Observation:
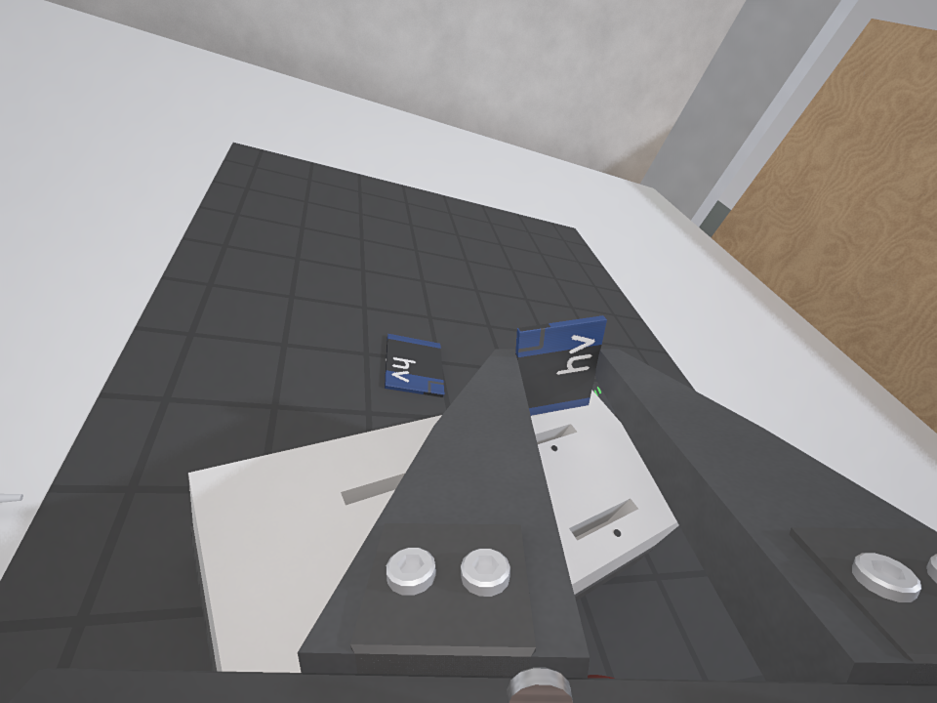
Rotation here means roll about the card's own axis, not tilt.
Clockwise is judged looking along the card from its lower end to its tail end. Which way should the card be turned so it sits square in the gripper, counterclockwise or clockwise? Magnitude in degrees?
counterclockwise, 14 degrees
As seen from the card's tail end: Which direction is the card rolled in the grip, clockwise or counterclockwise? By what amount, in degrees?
counterclockwise, 14 degrees
